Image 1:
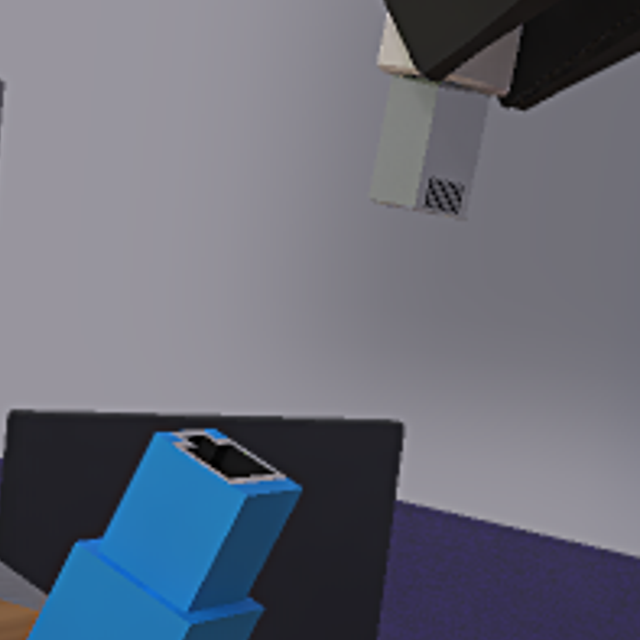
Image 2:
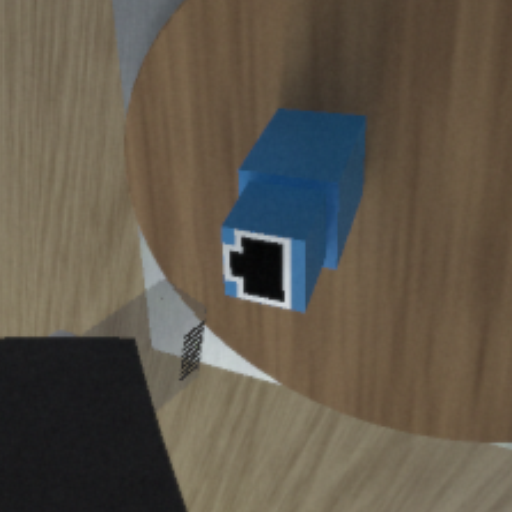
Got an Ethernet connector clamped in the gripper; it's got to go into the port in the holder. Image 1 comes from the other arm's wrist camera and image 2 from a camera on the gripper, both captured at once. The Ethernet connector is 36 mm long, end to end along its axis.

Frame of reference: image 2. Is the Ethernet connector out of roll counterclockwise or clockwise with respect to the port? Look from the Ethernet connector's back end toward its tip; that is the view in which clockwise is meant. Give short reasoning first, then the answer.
Across its tip, its midline runs from (155, 307) to (211, 347)
Matched to the port, that would run from (155, 311) to (211, 342)
So it's rolled about 9° clockwise
Final answer: Clockwise

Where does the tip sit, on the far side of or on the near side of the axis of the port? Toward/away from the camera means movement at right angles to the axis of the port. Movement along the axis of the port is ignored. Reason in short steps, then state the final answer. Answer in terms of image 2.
Image 2: tip at (182, 326), port at (262, 269)
Image 1: tip at (417, 210), port at (230, 461)
Let g be the gap along the axis, d the offset away from image 2's camera, and s the offset to the right in image 2
s ≈ -6.1 mm
In image 2 it looks 10.7 mm out along the axis: 0.64 g + 0.77 d + 0.03 s = 10.7
In image 1 it looks 36.5 mm out along the axis: 0.96 g - 0.19 d - 0.2 s = 36.5
Solving: g = 34.0 mm, d = -14.1 mm
Final answer: Near side

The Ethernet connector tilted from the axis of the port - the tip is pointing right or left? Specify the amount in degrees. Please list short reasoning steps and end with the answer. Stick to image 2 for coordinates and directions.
Tip at (182, 326)
10 mm back along its center line: (125, 370)
If it were straight, that would be at (149, 383)
The difference has a component of 28.4 px left
At about 9.12 px/mm, that's 28.4 / 9.12 = 3.1 mm
Its back end leans asin(3.1 / 10) = 18° that way, so its tip points right
Final answer: Right, 18 deg

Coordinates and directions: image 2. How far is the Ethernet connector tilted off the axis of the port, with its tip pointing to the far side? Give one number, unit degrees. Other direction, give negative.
-6
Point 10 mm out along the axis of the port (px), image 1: (268, 387)
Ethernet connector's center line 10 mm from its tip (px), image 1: (434, 126)
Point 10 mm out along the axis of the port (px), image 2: (245, 306)
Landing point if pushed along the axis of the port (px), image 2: (260, 190)
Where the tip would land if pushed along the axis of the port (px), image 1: (289, 455)
